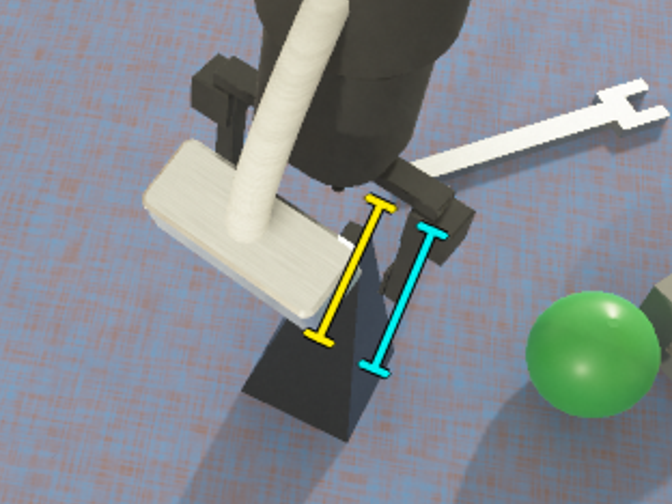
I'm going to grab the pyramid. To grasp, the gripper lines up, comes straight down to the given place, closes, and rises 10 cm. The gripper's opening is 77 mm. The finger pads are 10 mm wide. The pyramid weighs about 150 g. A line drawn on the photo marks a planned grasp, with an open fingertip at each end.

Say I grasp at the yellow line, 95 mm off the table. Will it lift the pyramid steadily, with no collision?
Yes.
